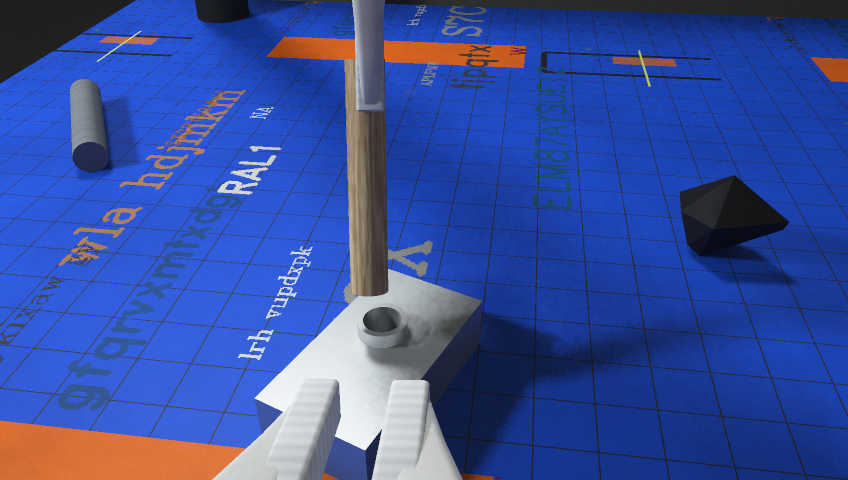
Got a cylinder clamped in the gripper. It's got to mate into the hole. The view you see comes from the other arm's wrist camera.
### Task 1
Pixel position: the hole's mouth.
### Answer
(382, 319)
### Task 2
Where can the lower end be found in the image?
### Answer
(369, 290)
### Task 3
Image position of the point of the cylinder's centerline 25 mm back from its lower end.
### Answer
(367, 210)
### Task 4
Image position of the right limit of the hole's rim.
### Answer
(401, 318)
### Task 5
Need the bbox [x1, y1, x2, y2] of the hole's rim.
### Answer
[362, 306, 401, 332]
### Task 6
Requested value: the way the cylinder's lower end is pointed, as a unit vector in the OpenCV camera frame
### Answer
[0.00, 0.97, 0.22]
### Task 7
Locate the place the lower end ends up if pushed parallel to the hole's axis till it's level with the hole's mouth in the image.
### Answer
(371, 322)
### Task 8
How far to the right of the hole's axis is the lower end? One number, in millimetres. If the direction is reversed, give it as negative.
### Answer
-3.4
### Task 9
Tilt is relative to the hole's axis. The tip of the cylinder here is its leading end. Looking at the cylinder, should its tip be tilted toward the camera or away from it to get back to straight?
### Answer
away
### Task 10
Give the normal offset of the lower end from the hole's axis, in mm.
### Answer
3.7
